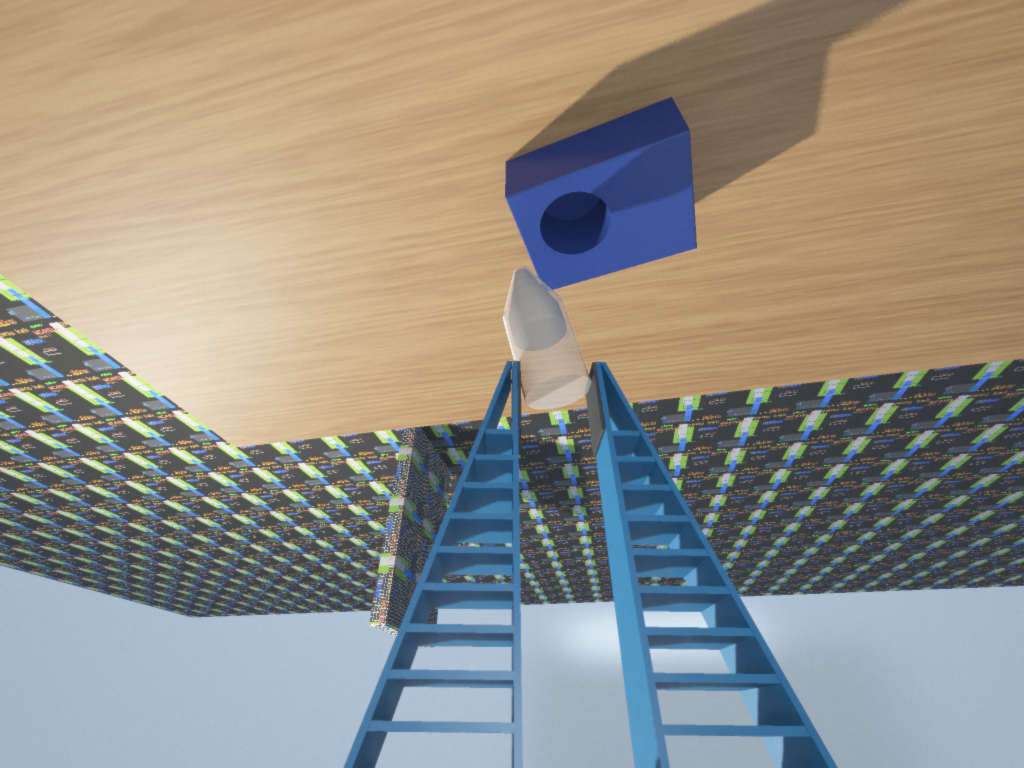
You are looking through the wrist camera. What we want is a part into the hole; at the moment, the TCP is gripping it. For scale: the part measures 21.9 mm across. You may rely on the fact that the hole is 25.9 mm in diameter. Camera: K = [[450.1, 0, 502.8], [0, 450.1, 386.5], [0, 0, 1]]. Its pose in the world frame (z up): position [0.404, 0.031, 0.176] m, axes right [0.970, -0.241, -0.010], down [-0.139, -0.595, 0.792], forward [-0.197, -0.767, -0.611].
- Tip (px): (520, 271)
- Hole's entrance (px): (575, 224)
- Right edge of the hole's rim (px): (610, 220)
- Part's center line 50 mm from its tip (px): (556, 385)
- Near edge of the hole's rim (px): (574, 192)
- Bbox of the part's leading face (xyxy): [513, 265, 527, 276]
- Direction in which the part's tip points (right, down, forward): [-0.21, -0.86, 0.48]
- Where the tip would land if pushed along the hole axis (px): (520, 251)
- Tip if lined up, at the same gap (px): (578, 245)

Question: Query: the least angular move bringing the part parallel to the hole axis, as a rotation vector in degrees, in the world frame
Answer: [-11, -10, 0]

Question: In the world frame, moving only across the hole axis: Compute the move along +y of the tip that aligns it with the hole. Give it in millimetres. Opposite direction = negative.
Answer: +6

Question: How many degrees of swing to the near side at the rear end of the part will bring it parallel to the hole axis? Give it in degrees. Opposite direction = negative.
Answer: +10

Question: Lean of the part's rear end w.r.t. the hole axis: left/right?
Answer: Right

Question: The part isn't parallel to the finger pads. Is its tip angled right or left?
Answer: Left

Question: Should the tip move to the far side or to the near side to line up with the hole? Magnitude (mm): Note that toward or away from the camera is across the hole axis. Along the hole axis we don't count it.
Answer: Near side, 8 mm

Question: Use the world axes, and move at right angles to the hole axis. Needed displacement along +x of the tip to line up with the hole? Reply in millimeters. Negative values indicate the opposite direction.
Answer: +22
